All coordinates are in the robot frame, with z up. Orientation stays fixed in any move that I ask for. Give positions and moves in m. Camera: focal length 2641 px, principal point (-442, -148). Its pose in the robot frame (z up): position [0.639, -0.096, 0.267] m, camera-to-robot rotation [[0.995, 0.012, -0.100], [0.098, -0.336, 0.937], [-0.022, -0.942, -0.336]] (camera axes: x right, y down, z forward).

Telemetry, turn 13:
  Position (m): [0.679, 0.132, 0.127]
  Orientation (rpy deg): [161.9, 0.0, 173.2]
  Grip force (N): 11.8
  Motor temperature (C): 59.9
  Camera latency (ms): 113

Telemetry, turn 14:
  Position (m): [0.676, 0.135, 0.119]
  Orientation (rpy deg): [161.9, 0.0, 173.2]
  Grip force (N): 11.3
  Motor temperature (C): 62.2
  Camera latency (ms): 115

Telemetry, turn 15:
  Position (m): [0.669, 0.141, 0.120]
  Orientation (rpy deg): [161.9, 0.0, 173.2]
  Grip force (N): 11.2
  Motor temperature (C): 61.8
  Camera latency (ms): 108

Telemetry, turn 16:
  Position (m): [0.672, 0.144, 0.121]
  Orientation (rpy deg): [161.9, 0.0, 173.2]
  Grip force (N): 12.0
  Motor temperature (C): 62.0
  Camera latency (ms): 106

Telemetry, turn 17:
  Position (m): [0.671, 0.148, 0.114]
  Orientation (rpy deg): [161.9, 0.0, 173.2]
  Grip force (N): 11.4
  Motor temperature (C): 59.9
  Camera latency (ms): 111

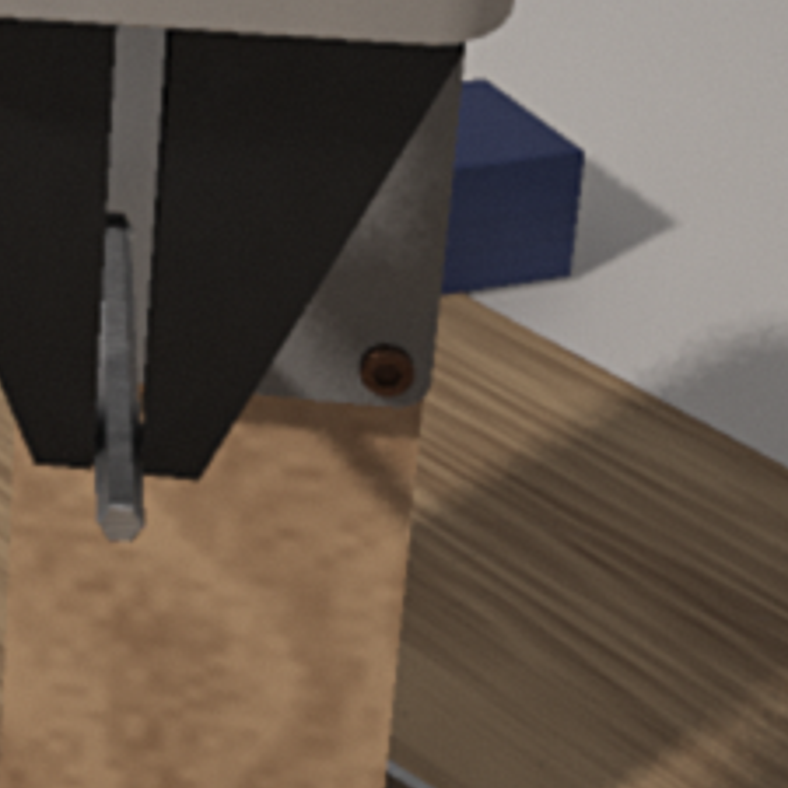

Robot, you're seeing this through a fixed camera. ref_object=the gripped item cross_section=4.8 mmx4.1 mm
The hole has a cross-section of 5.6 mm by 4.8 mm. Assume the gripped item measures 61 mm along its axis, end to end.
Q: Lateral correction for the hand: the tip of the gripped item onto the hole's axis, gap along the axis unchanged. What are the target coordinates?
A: [0.671, 0.148, 0.111]
